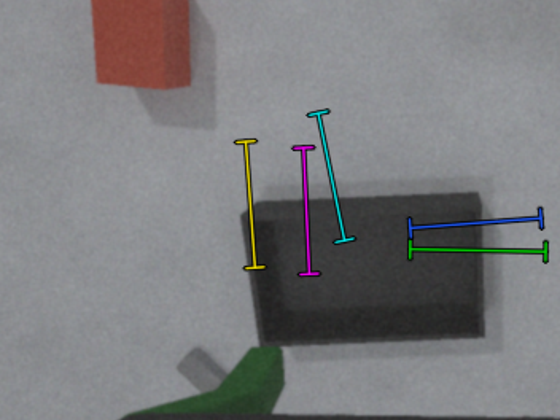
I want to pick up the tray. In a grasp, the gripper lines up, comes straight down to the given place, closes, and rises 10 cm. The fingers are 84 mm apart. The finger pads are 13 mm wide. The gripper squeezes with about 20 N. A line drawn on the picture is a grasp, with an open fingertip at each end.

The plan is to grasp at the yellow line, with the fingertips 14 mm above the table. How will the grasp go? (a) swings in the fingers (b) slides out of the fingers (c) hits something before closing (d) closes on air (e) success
c
